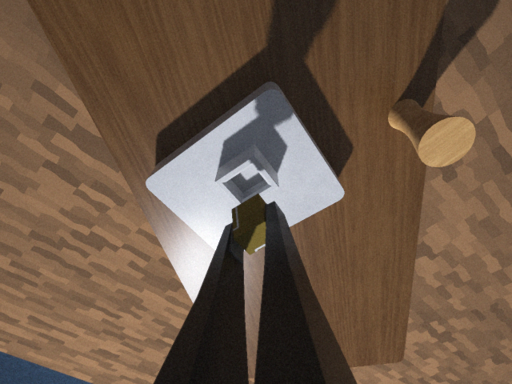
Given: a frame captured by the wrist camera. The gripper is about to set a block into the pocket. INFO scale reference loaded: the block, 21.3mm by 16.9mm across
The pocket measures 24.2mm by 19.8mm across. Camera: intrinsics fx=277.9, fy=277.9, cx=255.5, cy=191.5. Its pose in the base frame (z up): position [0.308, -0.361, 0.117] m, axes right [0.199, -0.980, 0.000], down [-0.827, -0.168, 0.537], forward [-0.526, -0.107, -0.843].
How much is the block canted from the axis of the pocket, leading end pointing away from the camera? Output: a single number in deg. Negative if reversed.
0

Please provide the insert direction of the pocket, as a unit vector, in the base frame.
[0.00, 0.00, -1.00]

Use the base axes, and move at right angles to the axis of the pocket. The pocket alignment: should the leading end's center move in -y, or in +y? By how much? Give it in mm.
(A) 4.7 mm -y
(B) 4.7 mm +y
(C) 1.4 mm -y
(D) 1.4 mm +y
B

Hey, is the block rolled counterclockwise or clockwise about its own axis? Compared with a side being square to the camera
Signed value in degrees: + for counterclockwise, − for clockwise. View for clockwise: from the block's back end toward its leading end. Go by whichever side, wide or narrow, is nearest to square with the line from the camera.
25

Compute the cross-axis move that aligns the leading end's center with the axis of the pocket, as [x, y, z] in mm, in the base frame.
[5.2, 4.7, 0.0]

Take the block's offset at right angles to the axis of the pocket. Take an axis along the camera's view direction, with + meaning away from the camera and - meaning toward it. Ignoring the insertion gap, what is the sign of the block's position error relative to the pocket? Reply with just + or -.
+

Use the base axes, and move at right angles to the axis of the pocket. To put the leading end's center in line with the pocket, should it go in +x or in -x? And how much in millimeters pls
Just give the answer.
+x, 5.2 mm

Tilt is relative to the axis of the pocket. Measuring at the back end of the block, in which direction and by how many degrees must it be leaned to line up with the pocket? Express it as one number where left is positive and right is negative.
+7°

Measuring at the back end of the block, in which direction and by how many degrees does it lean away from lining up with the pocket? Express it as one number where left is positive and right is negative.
-7°

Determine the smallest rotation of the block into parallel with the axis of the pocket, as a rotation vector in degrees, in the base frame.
[-7, -1, 0]

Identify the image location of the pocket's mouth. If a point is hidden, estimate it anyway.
(247, 184)

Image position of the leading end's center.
(251, 209)

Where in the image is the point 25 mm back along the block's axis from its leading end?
(256, 234)

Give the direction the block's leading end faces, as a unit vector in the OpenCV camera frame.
[-0.12, -0.54, 0.83]

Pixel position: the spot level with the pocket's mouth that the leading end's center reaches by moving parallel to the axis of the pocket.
(252, 191)

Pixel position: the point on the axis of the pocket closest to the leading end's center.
(246, 202)
